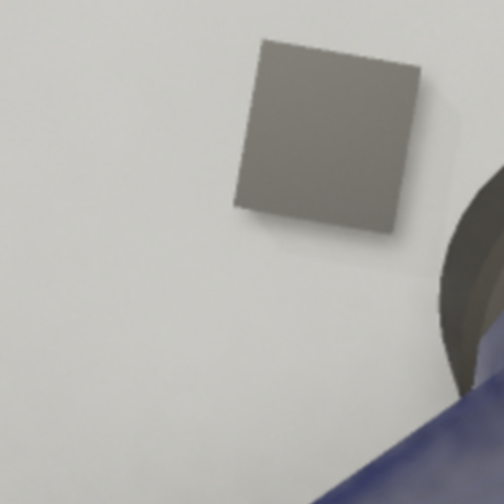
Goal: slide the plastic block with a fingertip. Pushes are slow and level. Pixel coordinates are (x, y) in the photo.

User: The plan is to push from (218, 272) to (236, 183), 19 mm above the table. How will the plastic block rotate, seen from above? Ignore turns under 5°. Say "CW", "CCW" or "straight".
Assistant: CW
